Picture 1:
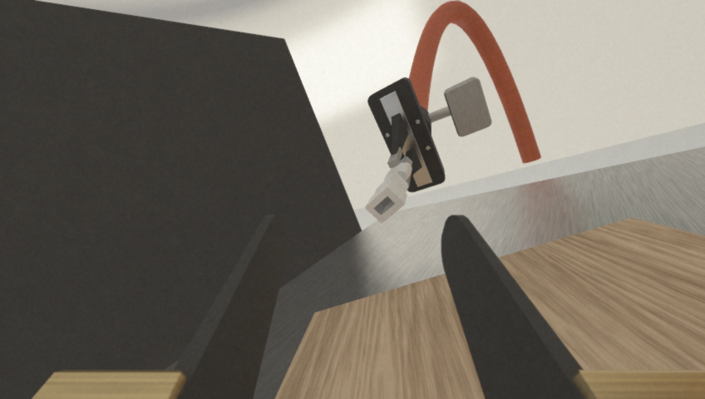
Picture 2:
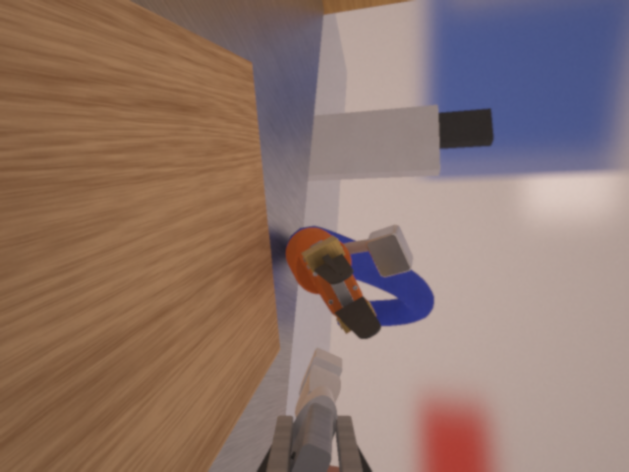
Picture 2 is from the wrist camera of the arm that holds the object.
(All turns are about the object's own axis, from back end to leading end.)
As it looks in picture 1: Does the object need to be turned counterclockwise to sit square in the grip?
no
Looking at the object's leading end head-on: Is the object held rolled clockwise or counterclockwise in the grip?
counterclockwise
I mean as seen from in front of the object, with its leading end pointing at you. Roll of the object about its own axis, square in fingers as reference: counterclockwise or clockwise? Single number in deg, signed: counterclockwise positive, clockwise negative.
+23
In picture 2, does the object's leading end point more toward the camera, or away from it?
away
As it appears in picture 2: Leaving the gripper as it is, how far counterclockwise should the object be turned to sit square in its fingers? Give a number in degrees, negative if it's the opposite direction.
+23
